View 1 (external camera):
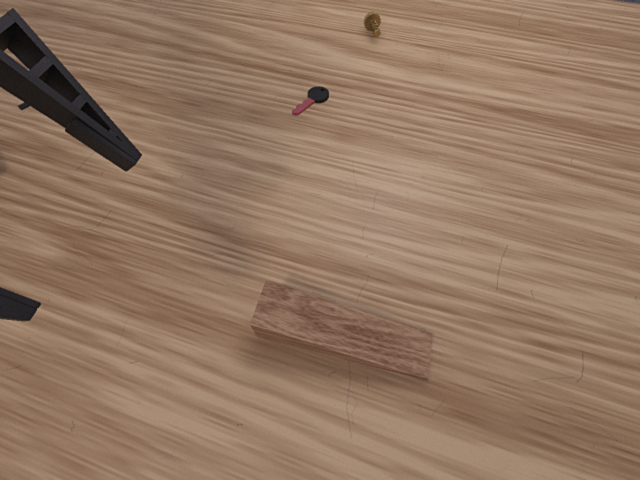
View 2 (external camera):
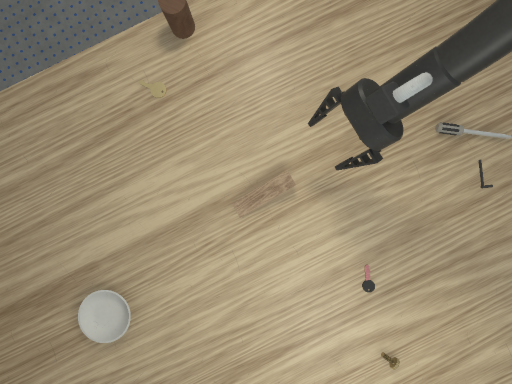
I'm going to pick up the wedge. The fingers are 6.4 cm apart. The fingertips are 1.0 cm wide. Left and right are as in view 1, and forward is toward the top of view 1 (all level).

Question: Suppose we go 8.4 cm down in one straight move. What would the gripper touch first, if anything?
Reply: Nothing
